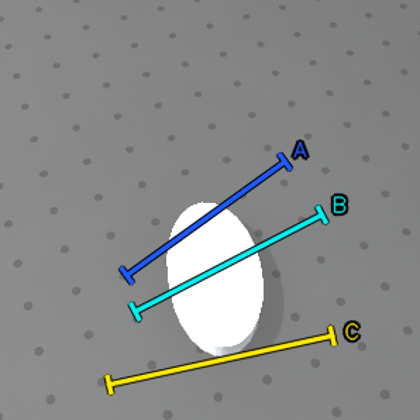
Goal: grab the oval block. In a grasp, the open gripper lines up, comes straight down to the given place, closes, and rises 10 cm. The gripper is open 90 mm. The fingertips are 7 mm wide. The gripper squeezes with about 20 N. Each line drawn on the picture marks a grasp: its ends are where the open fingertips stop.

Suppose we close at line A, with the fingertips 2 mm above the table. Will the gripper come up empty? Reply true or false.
true
